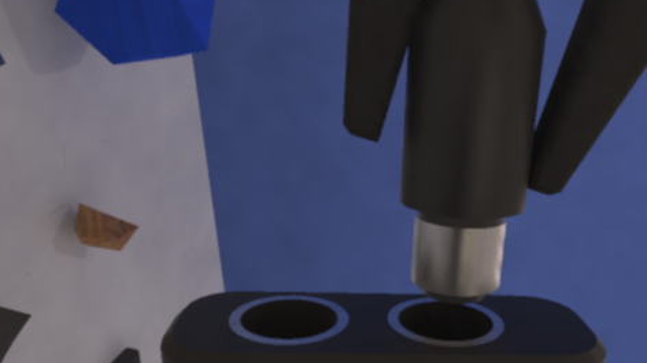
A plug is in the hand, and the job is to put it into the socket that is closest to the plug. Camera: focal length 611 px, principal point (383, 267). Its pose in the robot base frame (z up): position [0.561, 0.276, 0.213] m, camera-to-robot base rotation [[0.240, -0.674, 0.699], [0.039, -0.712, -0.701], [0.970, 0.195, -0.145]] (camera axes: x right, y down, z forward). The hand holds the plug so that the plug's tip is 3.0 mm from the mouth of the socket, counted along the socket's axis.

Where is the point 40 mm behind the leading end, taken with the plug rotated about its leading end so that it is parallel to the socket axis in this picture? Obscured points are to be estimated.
(478, 10)

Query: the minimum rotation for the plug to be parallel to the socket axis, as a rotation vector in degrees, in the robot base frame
[0, 0, 0]

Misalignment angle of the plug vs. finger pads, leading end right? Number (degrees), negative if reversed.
+14.9

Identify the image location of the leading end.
(453, 291)

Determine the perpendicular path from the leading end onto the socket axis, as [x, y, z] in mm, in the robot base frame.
[-3.9, 1.7, -0.6]

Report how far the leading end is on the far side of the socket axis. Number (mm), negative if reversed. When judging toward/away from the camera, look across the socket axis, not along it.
+4.2

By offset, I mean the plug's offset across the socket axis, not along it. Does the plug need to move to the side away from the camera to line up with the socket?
No

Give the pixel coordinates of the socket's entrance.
(445, 320)

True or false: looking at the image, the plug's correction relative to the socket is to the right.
False

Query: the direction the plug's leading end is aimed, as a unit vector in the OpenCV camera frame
[-0.04, 0.94, 0.33]

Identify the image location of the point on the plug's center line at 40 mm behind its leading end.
(478, 10)

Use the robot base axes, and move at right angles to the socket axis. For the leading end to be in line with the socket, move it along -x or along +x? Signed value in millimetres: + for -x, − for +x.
+3.9

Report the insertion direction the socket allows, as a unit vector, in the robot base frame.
[-0.41, -0.91, 0.09]

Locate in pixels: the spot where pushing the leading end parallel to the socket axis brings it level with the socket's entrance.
(452, 309)
